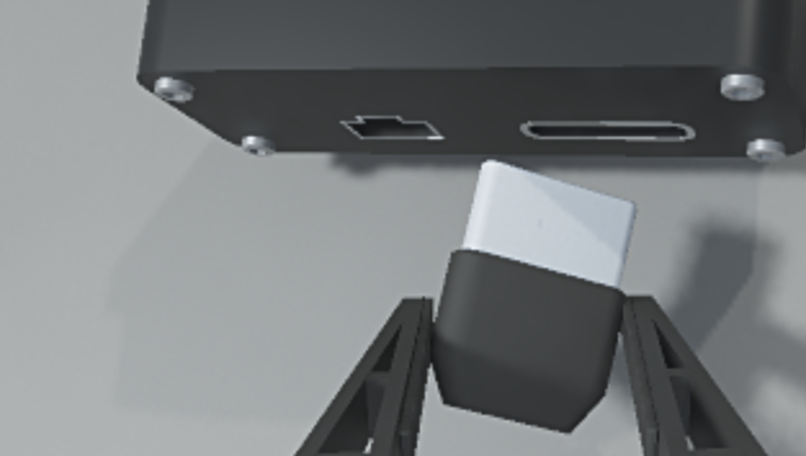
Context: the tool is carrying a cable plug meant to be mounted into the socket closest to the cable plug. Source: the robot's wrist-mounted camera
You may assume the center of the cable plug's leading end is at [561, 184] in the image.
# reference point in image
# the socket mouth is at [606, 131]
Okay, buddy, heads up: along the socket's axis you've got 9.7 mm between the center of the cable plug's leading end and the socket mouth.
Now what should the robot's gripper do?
Tilt the cable plug's rear end 8° right and 4° to the near side, pivoting on its leading end. Turn it 36° counterclockwise, as seen from its rear end. Shift the cable plug 0.0054 m right and 0.0060 m to the far side. Then slide it straight in.
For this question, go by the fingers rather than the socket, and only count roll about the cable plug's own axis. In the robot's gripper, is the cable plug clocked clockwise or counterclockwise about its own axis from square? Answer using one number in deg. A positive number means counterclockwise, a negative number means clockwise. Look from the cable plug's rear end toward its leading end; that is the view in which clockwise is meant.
-19
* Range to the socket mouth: 19.3 cm
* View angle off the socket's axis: 72°
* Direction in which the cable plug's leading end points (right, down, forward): [0.22, -0.97, 0.09]
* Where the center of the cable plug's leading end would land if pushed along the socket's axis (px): [568, 113]
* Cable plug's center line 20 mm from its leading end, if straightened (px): [547, 333]
